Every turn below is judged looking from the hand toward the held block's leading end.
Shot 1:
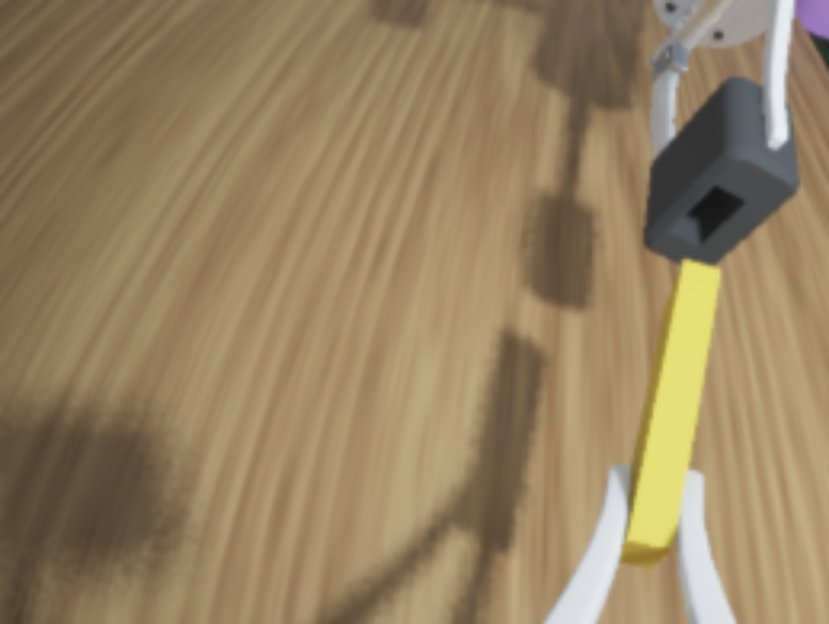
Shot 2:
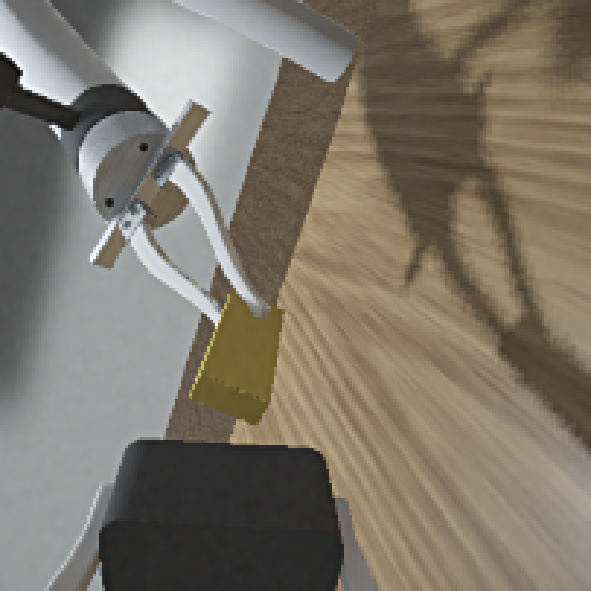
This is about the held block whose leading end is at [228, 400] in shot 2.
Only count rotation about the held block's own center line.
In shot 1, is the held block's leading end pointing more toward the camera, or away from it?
away
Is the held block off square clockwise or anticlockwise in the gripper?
clockwise
